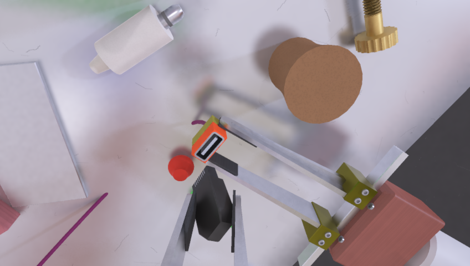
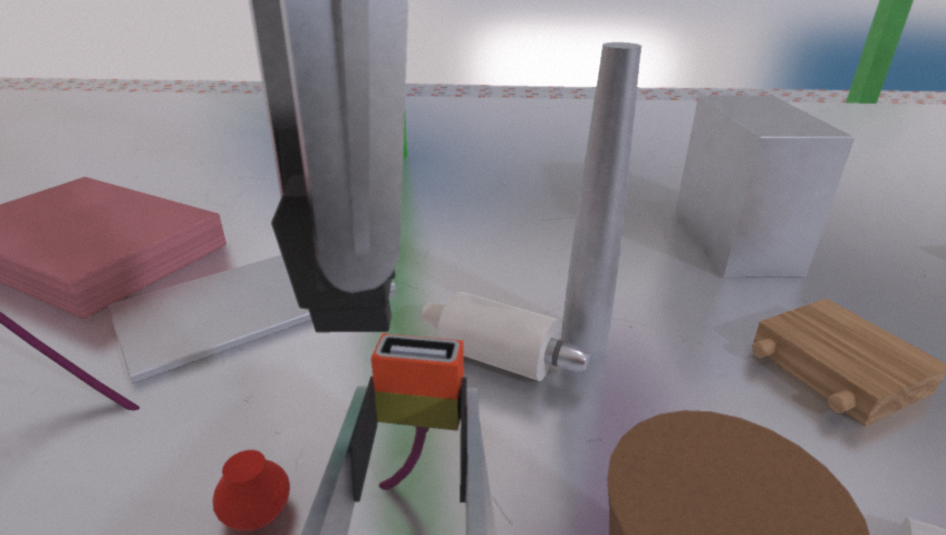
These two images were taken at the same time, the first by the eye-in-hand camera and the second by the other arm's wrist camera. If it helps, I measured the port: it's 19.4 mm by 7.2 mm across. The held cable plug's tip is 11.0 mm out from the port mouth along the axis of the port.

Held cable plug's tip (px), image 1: [203, 177]
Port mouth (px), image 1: [209, 146]
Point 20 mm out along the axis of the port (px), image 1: [210, 163]
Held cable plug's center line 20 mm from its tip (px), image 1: [210, 200]
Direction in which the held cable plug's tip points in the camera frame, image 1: [-0.29, -0.54, 0.79]
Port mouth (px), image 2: [418, 348]
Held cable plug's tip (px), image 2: [354, 323]
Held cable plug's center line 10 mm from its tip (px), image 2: [347, 295]
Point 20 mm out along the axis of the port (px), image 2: [414, 284]
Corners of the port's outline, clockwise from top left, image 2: [386, 336], [455, 343], [451, 359], [379, 353]
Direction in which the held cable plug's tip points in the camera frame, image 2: [0.02, 0.73, 0.68]
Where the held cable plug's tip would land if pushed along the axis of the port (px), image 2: [358, 357]
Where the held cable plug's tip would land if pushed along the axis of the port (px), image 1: [203, 167]

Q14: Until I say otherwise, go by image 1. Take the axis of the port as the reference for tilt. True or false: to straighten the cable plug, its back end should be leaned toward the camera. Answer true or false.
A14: true

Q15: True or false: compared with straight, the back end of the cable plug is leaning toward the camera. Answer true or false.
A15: false

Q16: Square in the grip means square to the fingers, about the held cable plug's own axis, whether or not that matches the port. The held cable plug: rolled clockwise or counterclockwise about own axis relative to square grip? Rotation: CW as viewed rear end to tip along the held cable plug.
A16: Clockwise

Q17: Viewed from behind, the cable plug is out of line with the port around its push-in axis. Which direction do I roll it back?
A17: Clockwise

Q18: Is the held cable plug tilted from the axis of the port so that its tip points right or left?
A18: Left

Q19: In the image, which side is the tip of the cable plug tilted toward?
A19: Left

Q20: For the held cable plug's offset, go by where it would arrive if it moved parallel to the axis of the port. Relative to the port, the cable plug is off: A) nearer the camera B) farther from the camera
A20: B

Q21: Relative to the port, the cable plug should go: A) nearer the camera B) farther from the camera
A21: A

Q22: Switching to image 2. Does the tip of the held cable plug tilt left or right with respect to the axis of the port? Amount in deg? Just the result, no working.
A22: 3.7 degrees right

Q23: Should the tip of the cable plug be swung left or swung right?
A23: It should be swung left.
